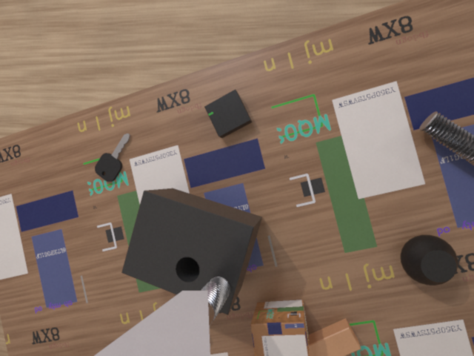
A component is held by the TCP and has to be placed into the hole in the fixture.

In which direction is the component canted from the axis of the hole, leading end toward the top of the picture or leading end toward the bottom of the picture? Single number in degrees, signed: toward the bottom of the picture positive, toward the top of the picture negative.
2

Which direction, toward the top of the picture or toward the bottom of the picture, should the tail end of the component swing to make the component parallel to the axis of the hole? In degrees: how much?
down, 2 degrees

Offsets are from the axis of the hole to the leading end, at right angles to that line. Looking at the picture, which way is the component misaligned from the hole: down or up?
Down

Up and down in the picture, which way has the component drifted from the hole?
Down

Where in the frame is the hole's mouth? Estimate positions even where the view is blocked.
(187, 269)

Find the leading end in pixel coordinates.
(218, 288)

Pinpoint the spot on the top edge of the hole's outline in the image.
(187, 256)

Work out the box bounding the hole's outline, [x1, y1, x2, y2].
[175, 256, 199, 282]

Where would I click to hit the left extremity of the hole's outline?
(175, 268)

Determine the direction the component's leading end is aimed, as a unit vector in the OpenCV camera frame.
[0.19, 0.03, 0.98]

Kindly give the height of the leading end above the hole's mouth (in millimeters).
2.8 mm

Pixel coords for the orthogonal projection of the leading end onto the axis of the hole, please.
(186, 270)

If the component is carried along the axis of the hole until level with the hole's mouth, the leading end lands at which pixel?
(220, 286)
